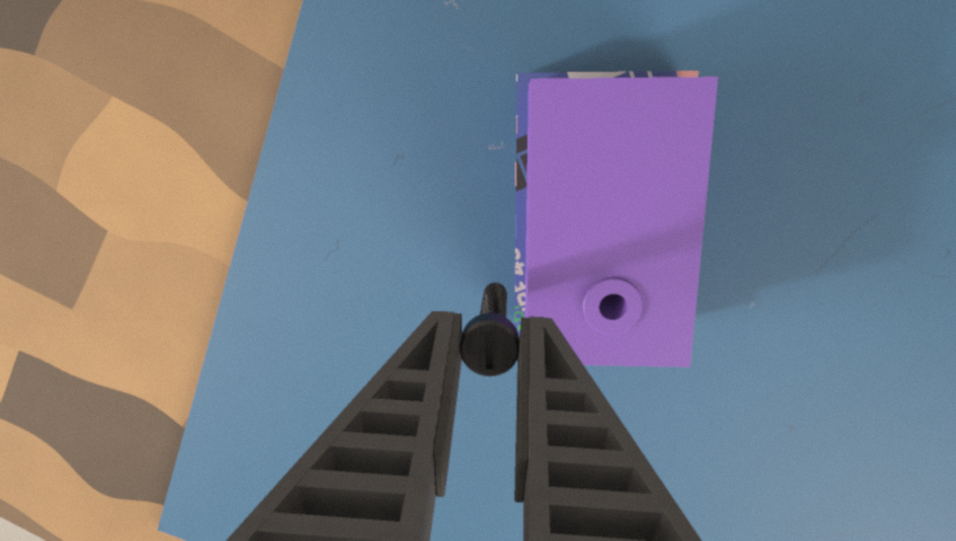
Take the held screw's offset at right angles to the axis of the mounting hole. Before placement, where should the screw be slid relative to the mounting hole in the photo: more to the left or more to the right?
It should be slid more to the right.

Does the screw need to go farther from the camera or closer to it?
Farther from the camera, by 10.4 mm.

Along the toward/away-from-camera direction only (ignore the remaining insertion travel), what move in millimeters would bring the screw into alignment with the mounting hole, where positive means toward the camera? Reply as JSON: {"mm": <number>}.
{"mm": -10.4}

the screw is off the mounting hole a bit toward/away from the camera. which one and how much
toward, 10.4 mm
